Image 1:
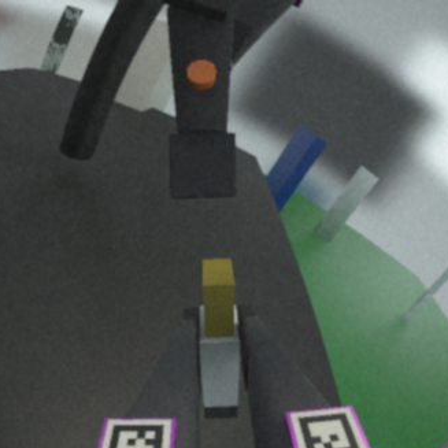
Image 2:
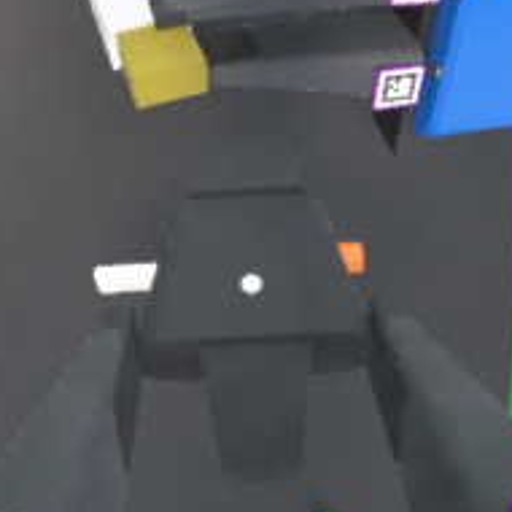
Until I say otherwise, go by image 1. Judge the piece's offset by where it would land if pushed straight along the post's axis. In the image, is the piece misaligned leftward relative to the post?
Yes
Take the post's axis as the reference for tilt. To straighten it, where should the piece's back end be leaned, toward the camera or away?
It should be leaned toward the camera.
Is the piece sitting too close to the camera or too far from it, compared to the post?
Too close
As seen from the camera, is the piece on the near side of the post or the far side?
near
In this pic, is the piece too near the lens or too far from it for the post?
Too near
